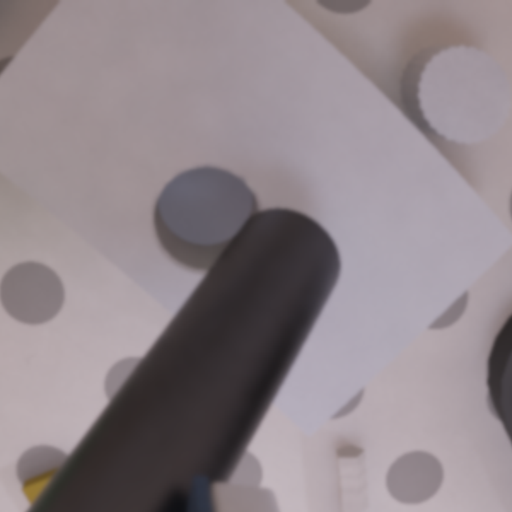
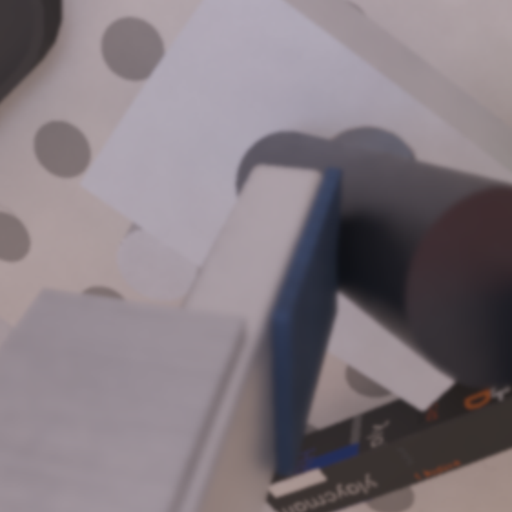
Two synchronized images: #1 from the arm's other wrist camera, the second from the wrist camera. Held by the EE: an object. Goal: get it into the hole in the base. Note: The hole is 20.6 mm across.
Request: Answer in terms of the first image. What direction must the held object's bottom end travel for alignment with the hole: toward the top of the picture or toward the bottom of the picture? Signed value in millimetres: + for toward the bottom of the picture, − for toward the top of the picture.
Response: -3.5
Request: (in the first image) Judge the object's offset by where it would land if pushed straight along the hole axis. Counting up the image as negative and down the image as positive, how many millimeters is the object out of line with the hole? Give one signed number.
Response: +3.5 mm
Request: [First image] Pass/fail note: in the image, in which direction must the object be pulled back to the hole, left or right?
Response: Left
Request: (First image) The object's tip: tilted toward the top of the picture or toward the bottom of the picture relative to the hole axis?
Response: Up
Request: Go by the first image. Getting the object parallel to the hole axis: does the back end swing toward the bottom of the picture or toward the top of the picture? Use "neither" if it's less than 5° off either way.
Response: Up
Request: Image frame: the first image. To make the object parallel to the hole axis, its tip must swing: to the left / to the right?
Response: Left
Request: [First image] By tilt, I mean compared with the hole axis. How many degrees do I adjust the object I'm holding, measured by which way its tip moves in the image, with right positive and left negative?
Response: -22.2°
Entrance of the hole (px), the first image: [207, 219]
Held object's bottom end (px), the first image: [288, 257]
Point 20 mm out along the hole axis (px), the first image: [209, 243]
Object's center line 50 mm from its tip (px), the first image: [174, 433]
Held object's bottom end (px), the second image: [286, 183]
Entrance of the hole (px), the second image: [367, 175]
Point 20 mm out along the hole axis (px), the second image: [360, 224]
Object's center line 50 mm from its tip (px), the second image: [367, 222]
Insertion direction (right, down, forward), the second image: [0.02, -0.47, 0.88]
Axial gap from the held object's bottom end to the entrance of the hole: 10.7 mm
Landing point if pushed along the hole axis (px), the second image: [294, 159]
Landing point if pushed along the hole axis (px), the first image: [282, 243]
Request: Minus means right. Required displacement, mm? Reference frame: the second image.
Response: -15.2 mm
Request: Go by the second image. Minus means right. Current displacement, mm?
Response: 15.2 mm
